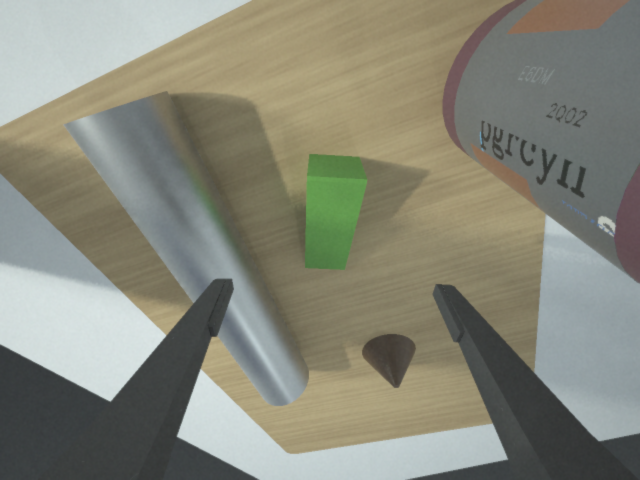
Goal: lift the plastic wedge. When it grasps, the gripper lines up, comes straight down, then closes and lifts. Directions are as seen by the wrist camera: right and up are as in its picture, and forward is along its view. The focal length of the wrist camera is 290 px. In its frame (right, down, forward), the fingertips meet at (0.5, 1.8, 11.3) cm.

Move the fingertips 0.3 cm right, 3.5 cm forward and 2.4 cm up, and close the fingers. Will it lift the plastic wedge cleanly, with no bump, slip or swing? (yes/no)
no
